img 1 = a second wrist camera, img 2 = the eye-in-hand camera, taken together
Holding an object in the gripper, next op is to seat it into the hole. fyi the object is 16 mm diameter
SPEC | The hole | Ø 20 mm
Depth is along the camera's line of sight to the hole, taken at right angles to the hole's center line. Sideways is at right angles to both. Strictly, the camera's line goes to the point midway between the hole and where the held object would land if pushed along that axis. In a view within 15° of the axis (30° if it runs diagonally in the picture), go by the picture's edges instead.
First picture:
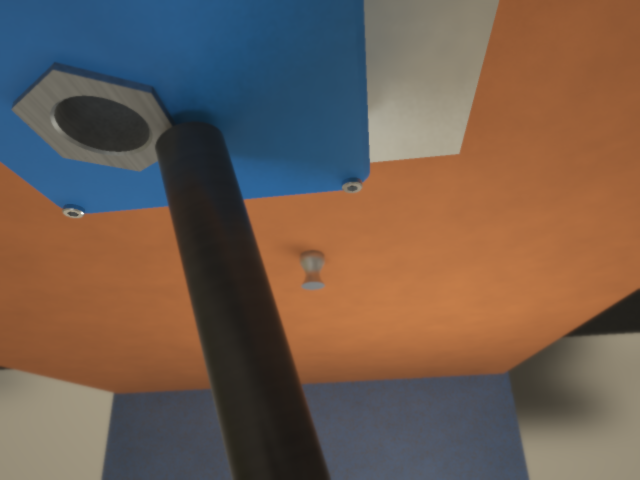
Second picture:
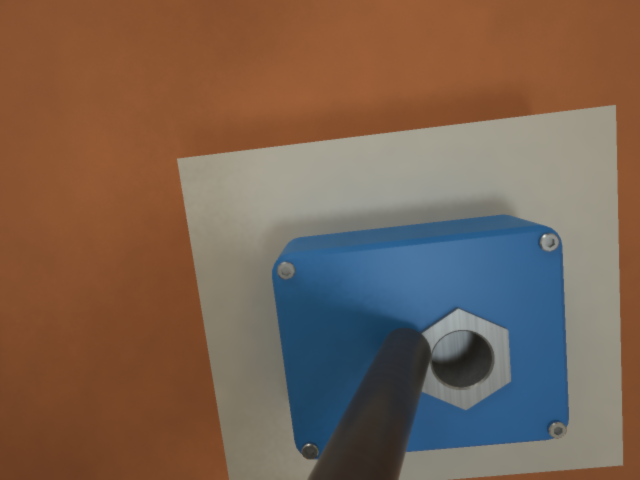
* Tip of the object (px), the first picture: [190, 145]
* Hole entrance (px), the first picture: [103, 128]
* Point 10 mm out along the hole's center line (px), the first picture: [95, 165]
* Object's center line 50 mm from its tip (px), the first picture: [246, 347]
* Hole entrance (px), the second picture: [462, 360]
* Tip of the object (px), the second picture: [406, 350]
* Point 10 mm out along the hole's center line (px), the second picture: [470, 373]
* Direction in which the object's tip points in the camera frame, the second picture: [0.32, -0.16, 0.93]
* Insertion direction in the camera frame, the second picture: [0.04, -0.16, 0.99]
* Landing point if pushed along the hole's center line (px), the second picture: [405, 348]
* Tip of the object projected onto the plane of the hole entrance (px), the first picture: [191, 137]
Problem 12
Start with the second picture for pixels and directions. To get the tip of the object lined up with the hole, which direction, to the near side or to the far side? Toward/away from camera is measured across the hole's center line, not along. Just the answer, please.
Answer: Far side
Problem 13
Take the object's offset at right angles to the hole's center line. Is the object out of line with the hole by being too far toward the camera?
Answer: Yes
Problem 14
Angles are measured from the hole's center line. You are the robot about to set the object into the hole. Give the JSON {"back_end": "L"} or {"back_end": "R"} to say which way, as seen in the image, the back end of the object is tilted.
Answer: {"back_end": "L"}
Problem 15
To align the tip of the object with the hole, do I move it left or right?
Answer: Right
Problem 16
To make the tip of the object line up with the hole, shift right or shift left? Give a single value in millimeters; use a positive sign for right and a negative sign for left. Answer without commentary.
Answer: 15.0
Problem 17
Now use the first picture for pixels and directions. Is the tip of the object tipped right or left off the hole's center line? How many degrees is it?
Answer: Left, 15°
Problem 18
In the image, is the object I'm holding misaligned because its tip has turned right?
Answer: No
